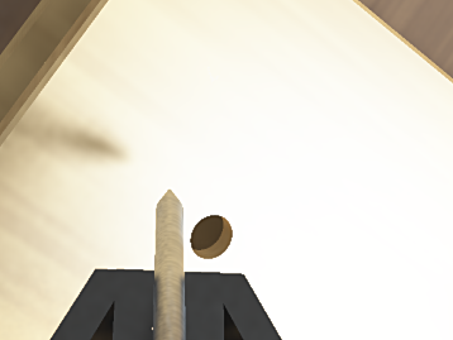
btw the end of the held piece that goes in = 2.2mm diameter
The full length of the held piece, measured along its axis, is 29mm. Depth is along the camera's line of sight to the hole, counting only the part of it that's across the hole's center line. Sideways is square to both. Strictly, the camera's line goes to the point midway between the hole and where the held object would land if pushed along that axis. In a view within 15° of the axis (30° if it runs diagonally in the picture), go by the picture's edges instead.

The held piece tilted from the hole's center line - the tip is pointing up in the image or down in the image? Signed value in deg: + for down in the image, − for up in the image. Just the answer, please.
-18
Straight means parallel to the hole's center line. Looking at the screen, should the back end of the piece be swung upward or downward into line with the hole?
upward
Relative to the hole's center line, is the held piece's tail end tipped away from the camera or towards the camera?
Towards
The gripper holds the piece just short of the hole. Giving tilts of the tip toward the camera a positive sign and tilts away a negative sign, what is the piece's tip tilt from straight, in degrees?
-12°
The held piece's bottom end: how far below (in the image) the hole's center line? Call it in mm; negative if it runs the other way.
0
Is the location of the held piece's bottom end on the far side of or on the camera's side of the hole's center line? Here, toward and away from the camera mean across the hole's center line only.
Camera's side
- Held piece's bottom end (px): (169, 190)
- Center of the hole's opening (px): (211, 237)
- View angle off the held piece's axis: 25°
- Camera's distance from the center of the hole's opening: 12.3 cm
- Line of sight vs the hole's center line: 32°
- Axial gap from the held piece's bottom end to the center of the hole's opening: 4 mm
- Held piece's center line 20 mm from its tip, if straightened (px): (273, 291)
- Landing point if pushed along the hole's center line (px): (154, 175)
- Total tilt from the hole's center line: 22°
